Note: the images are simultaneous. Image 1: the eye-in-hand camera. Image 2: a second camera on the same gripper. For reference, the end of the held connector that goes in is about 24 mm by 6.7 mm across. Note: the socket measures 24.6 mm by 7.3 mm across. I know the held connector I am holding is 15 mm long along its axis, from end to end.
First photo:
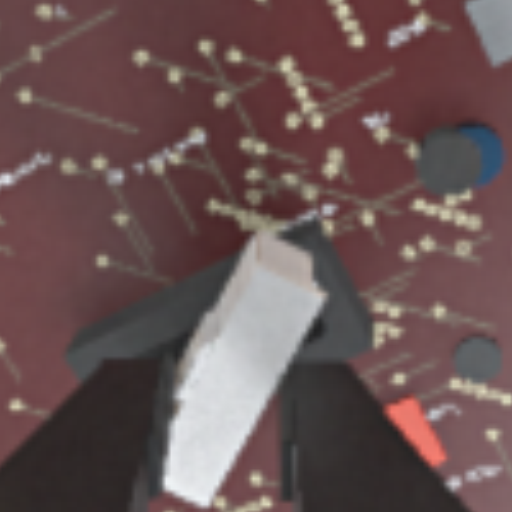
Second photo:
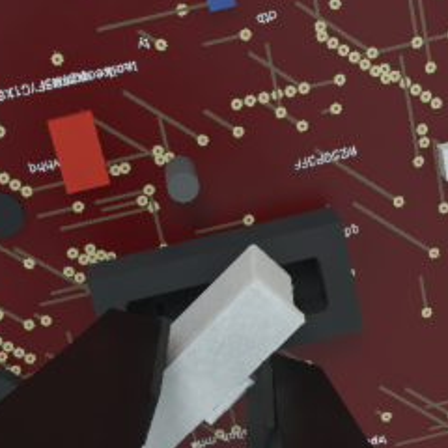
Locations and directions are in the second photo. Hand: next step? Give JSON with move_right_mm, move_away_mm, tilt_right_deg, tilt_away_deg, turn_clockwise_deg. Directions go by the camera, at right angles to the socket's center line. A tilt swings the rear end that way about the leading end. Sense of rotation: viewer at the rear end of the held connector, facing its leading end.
{"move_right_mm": 3.3, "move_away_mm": -1.4, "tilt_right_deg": 6, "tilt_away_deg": 0, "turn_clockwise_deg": 34}

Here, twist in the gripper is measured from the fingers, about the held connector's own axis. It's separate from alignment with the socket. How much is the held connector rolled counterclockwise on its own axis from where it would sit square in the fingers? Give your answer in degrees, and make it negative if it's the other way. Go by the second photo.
-26

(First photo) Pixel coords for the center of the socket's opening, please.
(216, 352)

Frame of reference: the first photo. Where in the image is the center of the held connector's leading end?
(234, 335)

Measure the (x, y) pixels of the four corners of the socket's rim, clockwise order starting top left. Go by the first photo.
(106, 369), (298, 278), (329, 334), (139, 421)

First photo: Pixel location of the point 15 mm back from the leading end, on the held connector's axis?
(231, 389)

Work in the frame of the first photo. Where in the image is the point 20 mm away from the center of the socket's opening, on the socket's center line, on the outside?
(191, 435)

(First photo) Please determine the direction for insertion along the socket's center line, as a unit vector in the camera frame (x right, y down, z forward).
[0.09, -0.41, 0.91]

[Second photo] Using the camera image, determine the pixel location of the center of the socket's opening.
(227, 306)

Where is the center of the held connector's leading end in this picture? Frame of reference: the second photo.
(205, 327)

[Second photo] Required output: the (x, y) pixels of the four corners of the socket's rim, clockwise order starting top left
(123, 302), (318, 255), (329, 310), (138, 356)

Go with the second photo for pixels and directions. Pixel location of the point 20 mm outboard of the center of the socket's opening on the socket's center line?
(243, 367)

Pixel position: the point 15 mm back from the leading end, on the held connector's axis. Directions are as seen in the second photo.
(201, 377)

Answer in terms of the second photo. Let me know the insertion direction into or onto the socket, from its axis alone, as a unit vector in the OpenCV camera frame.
[-0.10, -0.35, 0.93]

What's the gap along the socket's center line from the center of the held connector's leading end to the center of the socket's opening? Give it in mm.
1.6 mm

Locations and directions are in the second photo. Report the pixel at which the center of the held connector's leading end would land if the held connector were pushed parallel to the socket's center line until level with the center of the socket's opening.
(204, 323)

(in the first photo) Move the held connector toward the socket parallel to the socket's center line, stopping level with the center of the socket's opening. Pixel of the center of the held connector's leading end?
(236, 329)

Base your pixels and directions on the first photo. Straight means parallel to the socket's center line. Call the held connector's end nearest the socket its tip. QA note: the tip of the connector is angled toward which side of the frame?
Left

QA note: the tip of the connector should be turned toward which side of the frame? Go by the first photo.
Right
